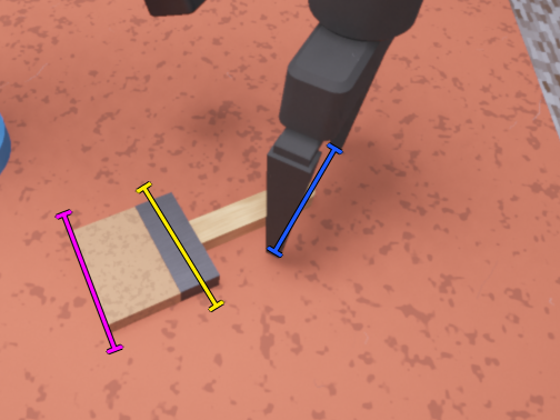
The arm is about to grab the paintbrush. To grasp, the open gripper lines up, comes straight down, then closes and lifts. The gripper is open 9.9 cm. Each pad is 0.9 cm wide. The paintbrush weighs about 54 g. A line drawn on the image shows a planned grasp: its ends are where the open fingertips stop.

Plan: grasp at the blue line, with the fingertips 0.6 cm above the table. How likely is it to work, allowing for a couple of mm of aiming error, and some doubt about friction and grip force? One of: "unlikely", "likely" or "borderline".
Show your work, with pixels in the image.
Open fingertips: [274, 251] and [334, 148]
Way in: clear.
The fingers overlap it by 0.6 cm from their tips.
They only catch its edge, so the first finger pushes it aside.
Answer: unlikely
